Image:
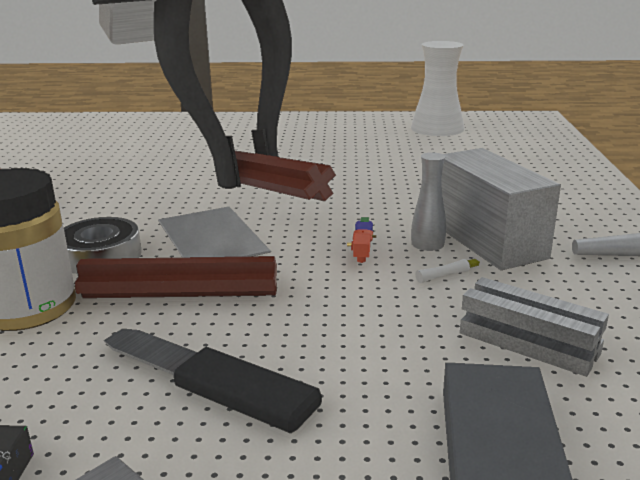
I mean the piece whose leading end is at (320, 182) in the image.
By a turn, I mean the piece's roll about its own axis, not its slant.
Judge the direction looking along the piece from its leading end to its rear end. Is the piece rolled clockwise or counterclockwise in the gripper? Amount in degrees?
counterclockwise, 27°
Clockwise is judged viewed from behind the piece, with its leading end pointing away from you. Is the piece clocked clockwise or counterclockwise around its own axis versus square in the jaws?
clockwise
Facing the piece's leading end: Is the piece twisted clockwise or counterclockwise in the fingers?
counterclockwise
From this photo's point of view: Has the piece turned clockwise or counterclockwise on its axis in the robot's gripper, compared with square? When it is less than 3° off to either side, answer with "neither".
counterclockwise
